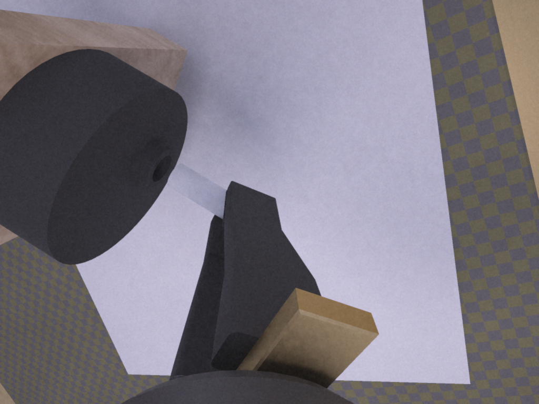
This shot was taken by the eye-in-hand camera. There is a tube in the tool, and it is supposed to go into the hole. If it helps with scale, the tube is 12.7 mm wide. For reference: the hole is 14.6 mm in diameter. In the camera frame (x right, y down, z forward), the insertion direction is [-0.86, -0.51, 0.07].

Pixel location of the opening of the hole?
(162, 168)
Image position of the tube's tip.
(175, 174)
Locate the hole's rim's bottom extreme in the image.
(154, 181)
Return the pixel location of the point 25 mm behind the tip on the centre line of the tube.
(220, 201)
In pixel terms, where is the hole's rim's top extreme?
(170, 155)
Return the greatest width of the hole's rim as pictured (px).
30 px
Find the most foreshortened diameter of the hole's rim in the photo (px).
11 px
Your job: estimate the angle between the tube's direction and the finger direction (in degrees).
68 degrees
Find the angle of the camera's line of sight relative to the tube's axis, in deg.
71 degrees
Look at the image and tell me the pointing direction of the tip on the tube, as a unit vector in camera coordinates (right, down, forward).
[-0.86, -0.51, 0.07]
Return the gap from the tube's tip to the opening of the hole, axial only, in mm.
7 mm
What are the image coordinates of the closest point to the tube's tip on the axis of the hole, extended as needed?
(174, 176)
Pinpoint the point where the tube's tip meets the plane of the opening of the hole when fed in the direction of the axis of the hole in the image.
(163, 167)
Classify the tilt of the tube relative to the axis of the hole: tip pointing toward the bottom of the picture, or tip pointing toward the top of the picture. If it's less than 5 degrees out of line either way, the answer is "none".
none
